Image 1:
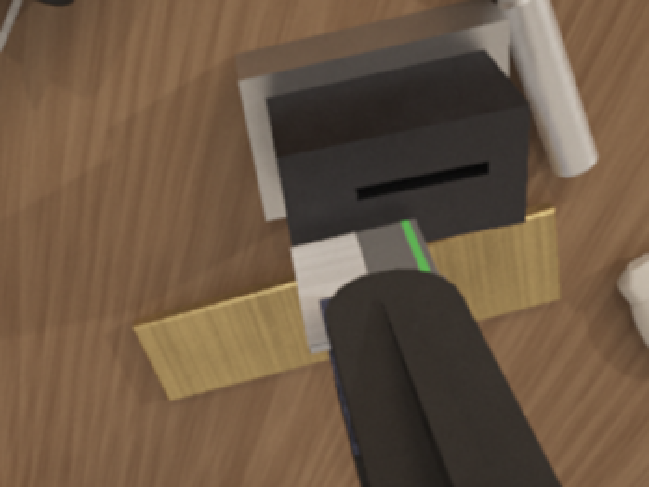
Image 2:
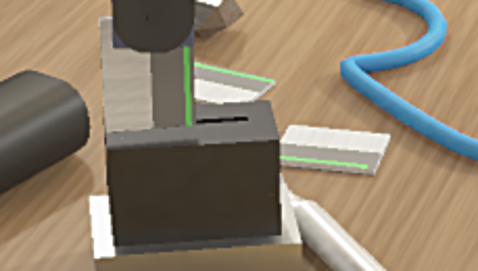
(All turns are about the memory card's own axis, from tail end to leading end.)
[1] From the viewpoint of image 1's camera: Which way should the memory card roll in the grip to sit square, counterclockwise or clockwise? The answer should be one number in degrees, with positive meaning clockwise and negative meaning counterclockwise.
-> 4

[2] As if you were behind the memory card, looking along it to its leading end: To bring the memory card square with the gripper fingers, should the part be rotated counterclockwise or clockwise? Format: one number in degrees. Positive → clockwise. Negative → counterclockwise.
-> 4

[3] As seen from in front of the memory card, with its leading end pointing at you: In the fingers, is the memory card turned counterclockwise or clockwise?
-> Clockwise
